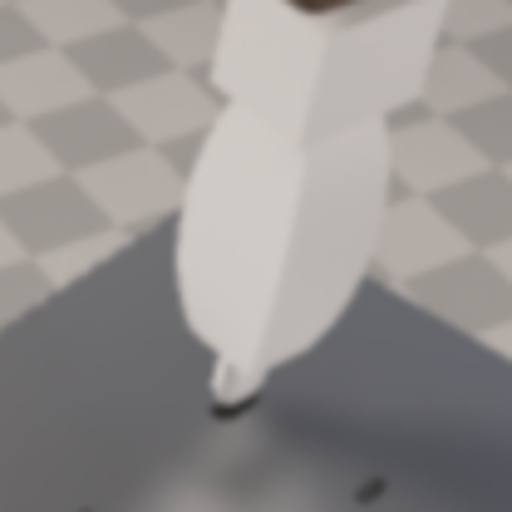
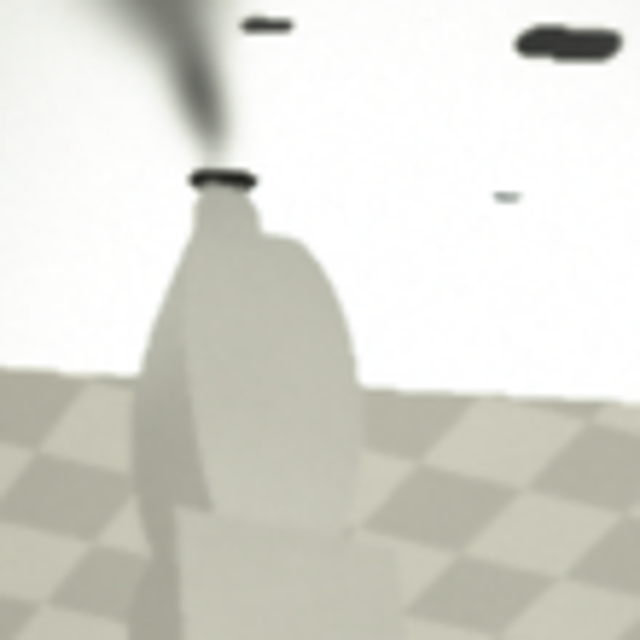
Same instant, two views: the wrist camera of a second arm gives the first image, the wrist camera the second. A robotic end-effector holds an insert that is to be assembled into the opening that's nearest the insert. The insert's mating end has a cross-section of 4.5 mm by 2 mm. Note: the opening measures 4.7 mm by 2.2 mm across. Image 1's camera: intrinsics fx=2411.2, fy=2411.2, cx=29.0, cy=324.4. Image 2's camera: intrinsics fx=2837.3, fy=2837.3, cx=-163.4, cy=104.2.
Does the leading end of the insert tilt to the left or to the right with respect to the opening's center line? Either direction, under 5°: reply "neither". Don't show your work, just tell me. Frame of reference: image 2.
neither
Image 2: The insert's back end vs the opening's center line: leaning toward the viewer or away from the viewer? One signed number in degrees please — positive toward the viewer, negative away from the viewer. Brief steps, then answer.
If it were straight, the insert would be seen about 49° from end-on
It's seen about 43° from end-on
Its back end leans 49 - 43 = 6° toward the viewer, so its leading end points away from the viewer
Answer: 6
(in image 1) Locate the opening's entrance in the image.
(235, 403)
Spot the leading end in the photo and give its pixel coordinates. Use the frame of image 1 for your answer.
(235, 393)
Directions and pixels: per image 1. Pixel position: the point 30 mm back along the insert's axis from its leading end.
(317, 80)
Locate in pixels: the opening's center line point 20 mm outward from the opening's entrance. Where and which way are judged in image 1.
(257, 201)
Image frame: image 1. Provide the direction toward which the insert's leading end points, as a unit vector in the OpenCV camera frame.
[-0.13, 0.73, 0.67]
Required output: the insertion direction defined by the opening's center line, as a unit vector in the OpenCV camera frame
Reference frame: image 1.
[-0.02, 0.75, 0.67]
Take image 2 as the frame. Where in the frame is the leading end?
(225, 194)
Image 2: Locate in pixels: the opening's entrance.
(223, 180)
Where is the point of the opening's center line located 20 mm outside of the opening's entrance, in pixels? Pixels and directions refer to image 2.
(260, 450)
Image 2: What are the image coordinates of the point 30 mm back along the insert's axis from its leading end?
(259, 590)
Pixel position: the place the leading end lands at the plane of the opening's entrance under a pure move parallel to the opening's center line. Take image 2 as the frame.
(223, 181)
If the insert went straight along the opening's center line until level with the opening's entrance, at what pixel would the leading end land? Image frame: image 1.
(234, 403)
